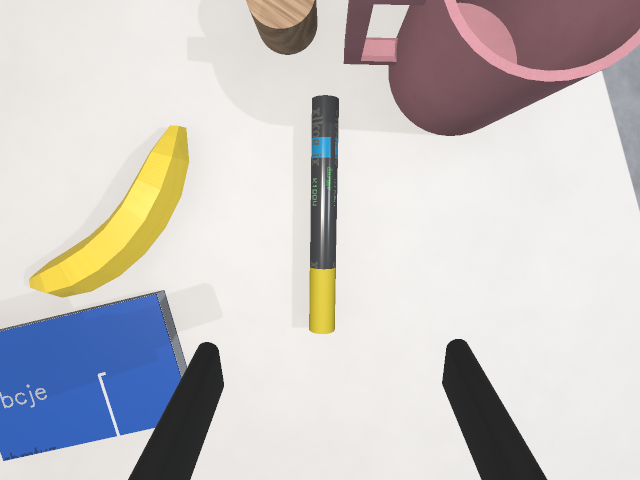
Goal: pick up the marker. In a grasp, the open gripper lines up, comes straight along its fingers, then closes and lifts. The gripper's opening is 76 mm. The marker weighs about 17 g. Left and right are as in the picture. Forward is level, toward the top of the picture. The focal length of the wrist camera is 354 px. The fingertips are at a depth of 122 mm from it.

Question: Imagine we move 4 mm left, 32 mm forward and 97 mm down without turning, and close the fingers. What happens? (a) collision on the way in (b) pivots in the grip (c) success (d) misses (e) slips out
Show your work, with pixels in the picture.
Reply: Open fingertips: (261, 241) and (386, 239)
Their height above the table: 9 mm
Way in: clear.
The fingers overlap it by 10 mm from their tips.
Width at the pads: 15 mm
Once gripped, the pads press on it about 5° from head-on.
Weight: about 17 g
Center of mass: (323, 218)
The pads can hold that.
Answer: c

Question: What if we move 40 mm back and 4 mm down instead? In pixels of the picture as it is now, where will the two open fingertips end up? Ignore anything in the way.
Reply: (229, 462) and (436, 462)

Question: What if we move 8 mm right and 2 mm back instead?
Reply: (247, 369) and (467, 367)
